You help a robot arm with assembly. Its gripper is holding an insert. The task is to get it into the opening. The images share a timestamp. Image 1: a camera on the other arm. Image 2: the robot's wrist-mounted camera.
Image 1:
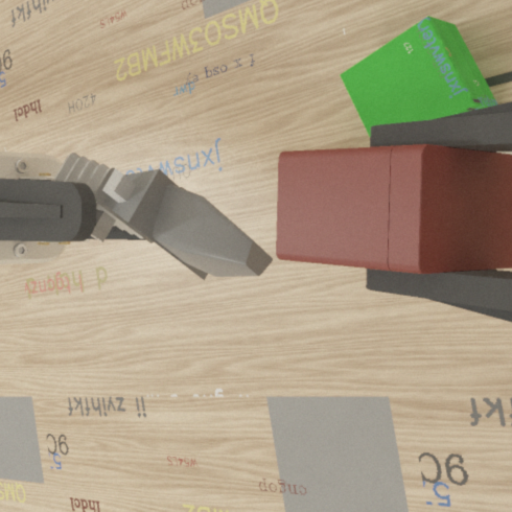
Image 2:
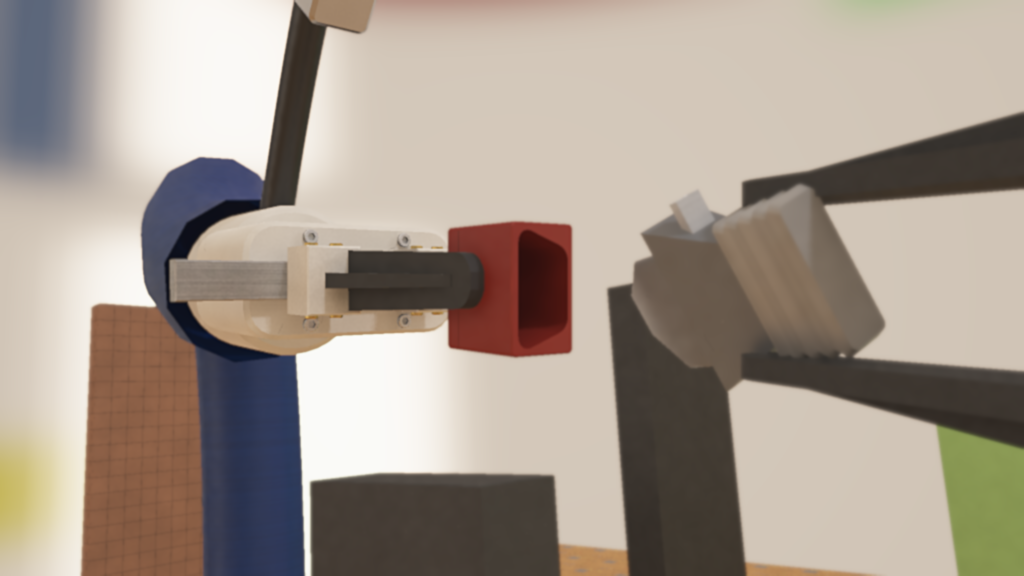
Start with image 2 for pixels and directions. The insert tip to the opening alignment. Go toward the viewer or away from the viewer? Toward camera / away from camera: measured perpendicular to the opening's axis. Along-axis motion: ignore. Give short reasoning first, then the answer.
Image 2: tip at (650, 309), opening at (543, 289)
Image 1: tip at (258, 260), opening at (334, 206)
Let g be the gap along the axis, d the offset away from image 2's camera, and s the offset downward in image 2
s ≈ 4.0 mm
In image 2 it looks 23.3 mm out along the axis: 0.63 g + 0.78 d - 0.01 s = 23.3
In image 1 it looks 11.5 mm across the axis (down is positive): 1.0 d - 0.04 s = 11.5
Solving: g = 22.6 mm, d = 11.7 mm
Final answer: Toward
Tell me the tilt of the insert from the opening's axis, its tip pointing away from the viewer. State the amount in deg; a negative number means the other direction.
16
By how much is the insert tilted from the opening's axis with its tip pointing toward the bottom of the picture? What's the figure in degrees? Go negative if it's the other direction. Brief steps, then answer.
Tip at (650, 309)
50 mm back along its center line: (817, 272)
If it were straight, that would be at (877, 319)
The difference has a component of 44.9 px toward the top of the picture
At about 6.27 px/mm, that's 44.9 / 6.27 = 7.2 mm
Its rear end leans asin(7.2 / 50) = 8° that way, so its tip points toward the bottom of the picture
Final answer: 8
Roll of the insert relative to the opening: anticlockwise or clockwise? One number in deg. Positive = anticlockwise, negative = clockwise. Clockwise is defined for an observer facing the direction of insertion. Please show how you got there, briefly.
Across its tip, its midline runs from (639, 289) to (661, 330)
Matched to the opening, that would run from (648, 286) to (652, 333)
So it's rolled about 27° anticlockwise
Final answer: 27
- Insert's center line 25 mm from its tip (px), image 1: (171, 223)
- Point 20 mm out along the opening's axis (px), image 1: (254, 204)
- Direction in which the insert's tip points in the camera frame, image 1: [0.70, 0.30, -0.65]
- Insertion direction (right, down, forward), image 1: [0.61, 0.02, -0.79]
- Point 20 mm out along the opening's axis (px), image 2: (603, 290)
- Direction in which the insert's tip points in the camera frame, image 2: [-0.35, 0.14, 0.92]
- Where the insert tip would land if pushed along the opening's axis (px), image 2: (580, 307)
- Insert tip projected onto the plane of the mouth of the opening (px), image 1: (347, 269)
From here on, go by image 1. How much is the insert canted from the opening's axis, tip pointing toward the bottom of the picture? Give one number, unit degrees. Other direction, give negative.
15
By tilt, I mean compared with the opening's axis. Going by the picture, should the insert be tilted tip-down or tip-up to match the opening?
tip-up
